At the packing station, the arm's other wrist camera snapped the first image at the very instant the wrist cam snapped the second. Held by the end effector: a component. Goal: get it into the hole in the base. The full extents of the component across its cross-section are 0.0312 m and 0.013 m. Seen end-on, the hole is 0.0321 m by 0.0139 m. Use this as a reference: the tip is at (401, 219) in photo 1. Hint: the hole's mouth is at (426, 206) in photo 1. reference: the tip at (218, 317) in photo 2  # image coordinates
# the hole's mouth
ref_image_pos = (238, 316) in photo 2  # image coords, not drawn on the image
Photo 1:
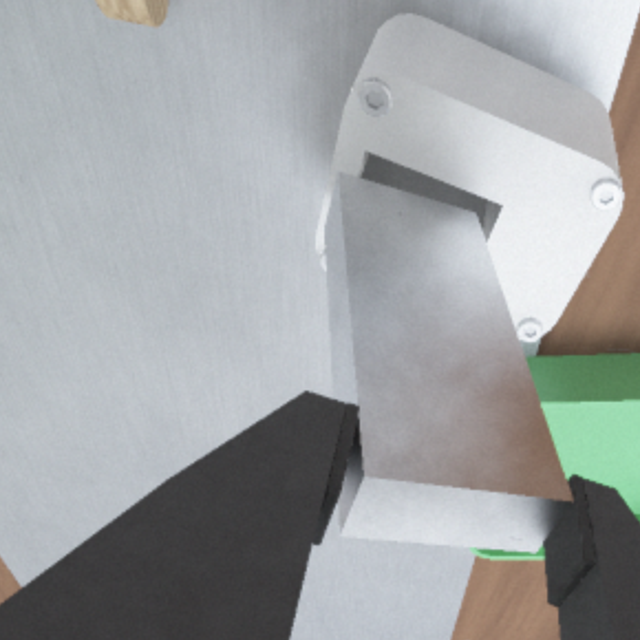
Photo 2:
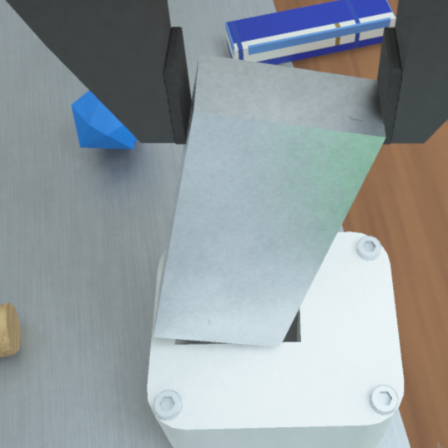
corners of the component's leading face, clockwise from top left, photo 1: (338, 171), (476, 212), (455, 262), (324, 227)
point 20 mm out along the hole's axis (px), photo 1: (416, 255)
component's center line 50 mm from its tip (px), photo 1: (429, 366)
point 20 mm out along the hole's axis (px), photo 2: (234, 286)
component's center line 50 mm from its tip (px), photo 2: (254, 207)
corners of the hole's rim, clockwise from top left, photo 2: (178, 292), (299, 290), (301, 342), (174, 344)
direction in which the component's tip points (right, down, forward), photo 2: [-0.22, 0.64, 0.74]
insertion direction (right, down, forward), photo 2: [-0.01, 0.58, 0.81]
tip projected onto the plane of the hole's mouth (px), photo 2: (220, 325)
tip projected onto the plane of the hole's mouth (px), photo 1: (404, 206)

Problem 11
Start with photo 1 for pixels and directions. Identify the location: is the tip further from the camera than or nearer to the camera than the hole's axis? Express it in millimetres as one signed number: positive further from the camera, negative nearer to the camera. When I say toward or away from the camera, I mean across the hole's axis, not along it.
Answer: 2

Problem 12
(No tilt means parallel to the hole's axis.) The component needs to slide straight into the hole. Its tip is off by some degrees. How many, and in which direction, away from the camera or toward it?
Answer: 3.7 degrees, away from the camera.

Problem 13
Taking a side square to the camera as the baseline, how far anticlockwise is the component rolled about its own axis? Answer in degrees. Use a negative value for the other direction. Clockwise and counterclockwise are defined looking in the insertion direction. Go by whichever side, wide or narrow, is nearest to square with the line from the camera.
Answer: -27.5
